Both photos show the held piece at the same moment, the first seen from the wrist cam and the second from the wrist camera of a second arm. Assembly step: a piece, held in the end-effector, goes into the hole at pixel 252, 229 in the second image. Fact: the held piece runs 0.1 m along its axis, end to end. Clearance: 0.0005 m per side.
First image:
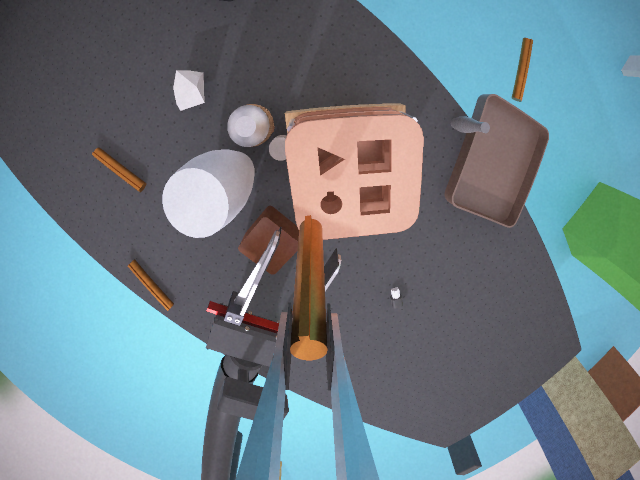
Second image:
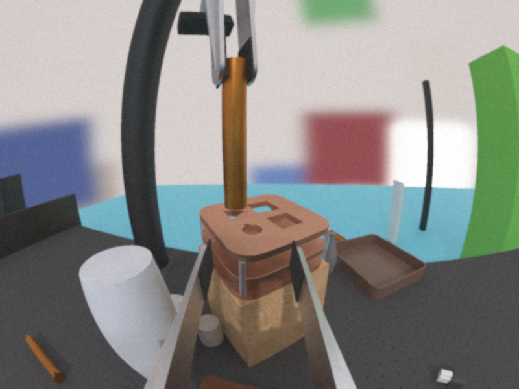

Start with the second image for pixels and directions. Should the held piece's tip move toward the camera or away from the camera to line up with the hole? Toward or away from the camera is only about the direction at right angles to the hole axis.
Away
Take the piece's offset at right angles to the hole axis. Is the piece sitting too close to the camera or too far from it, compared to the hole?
Too close
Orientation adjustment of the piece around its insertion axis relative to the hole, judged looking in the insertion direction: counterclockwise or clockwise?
clockwise
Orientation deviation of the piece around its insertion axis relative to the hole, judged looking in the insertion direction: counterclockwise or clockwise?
counterclockwise
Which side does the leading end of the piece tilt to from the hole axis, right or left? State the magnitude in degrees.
1 deg right
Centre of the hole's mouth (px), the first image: [331, 204]
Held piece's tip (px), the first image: [310, 228]
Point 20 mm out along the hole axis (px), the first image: [333, 217]
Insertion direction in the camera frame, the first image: [-0.04, -0.55, 0.83]
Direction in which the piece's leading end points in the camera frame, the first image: [-0.02, -0.55, 0.83]
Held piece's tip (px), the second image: [235, 205]
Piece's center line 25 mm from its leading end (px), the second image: [234, 171]
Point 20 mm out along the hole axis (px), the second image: [252, 207]
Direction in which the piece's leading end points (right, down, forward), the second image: [-0.01, 0.94, 0.35]
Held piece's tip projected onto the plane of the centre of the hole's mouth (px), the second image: [236, 236]
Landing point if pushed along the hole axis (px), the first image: [310, 211]
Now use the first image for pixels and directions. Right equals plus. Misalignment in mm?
-16.6 mm
